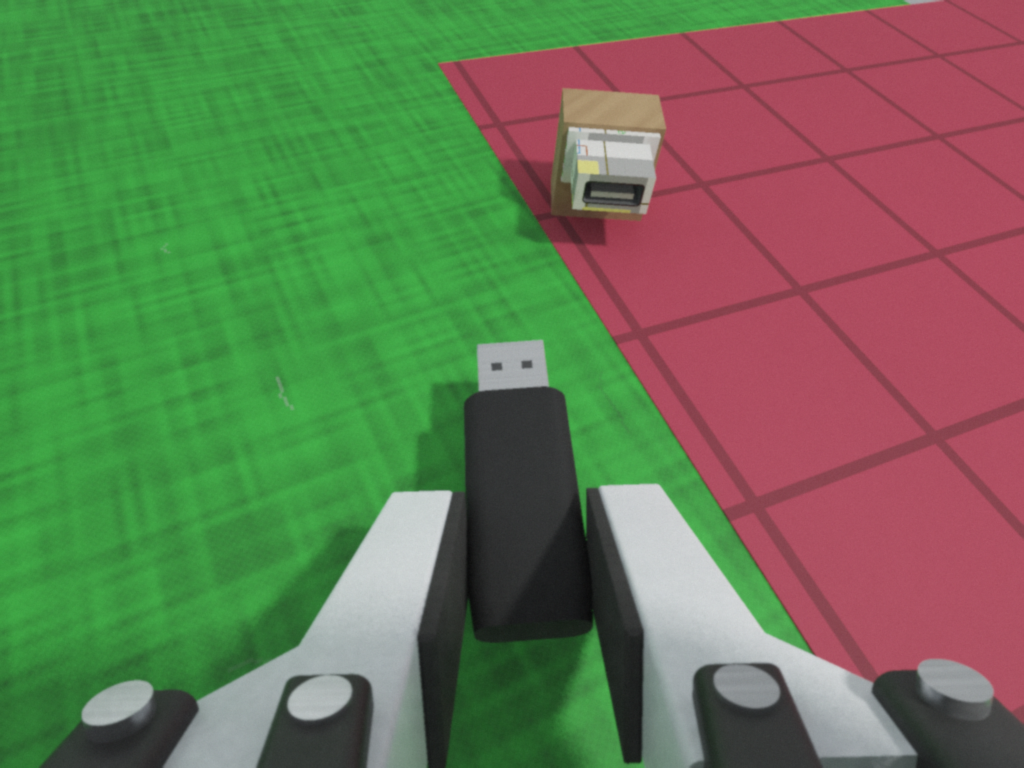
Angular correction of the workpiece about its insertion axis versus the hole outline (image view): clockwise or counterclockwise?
clockwise
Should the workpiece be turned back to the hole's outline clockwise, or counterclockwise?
clockwise
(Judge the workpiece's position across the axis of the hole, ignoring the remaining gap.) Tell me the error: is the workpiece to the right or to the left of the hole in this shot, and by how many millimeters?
To the left, 22 millimeters
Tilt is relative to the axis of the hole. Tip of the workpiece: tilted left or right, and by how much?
Left by 5.3°
